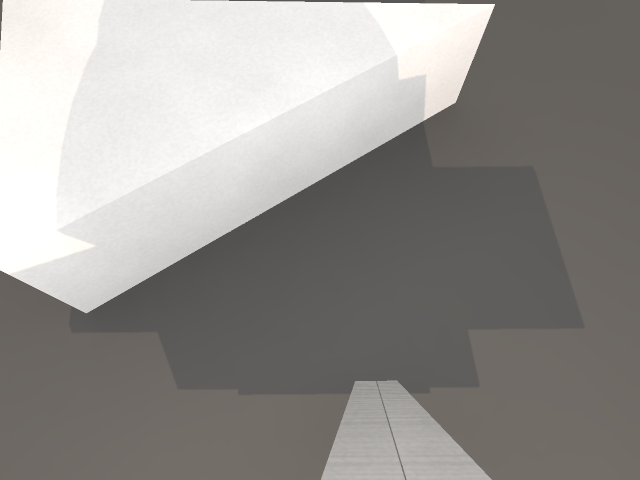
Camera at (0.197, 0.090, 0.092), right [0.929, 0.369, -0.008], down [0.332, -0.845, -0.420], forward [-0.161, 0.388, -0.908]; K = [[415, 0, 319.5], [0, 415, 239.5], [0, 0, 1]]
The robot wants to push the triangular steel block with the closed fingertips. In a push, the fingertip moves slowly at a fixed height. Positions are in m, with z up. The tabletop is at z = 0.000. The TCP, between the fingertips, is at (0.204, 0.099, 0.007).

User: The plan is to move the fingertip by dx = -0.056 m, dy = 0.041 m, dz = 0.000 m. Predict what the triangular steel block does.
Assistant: It slides along with almost no turn.
